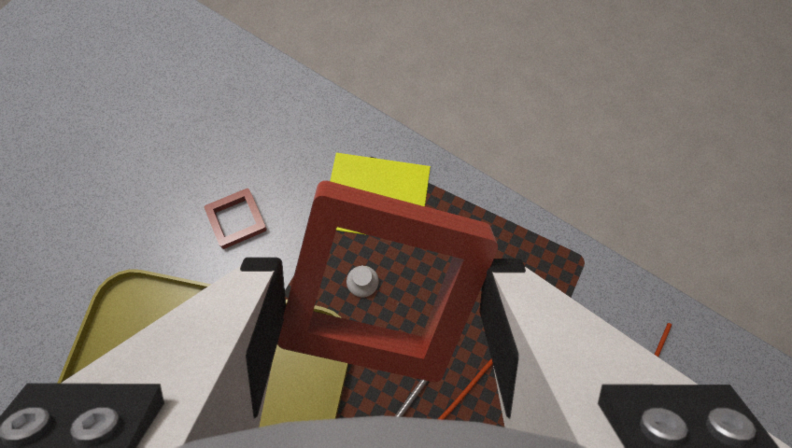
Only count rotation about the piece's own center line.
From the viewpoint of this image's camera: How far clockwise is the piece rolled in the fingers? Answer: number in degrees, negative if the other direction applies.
16

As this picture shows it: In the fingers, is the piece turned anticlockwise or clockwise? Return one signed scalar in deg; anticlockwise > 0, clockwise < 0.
-16
